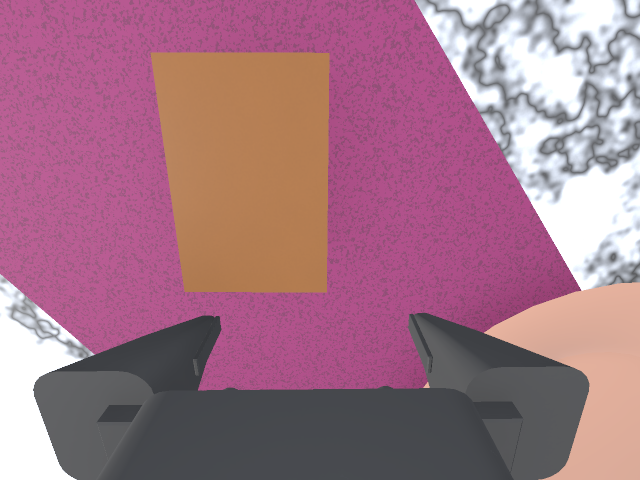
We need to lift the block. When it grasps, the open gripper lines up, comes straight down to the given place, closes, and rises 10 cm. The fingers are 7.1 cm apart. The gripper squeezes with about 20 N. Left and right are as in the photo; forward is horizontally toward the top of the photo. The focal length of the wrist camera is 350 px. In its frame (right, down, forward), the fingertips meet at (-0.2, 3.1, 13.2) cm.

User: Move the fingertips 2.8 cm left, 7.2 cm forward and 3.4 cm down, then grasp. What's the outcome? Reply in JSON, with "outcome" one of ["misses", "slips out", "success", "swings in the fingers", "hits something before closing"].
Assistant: {"outcome": "success"}
